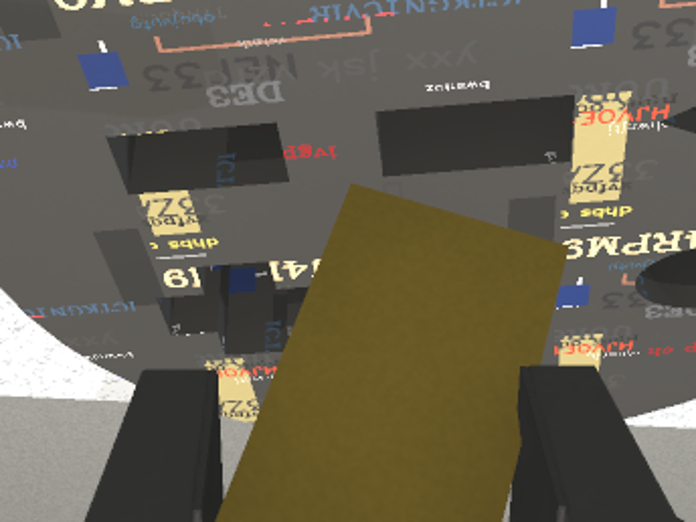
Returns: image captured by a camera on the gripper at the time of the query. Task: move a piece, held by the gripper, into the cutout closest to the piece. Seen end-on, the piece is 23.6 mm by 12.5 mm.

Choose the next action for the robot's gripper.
Swing the piece's back end 20.5° right, pivoting on its tip. Roll it 6.6° counterclockwise, as seen from its back end. Move the piece 4.1 mm right and 5.8 mm away from the camera. Then push it straight in.
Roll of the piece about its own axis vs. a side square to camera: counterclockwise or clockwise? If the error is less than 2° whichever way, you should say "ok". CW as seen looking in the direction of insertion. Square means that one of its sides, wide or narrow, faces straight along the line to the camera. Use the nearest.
counterclockwise
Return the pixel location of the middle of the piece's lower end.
[453, 244]
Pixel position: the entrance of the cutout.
[475, 137]
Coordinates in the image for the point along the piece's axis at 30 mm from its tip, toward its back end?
[367, 512]
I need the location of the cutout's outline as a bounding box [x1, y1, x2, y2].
[374, 94, 575, 176]
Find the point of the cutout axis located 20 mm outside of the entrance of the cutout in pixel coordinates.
[494, 275]
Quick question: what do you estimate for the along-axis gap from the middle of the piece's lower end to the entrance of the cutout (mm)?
19.3 mm
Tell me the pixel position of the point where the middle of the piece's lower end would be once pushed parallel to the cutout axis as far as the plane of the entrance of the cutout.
[438, 110]
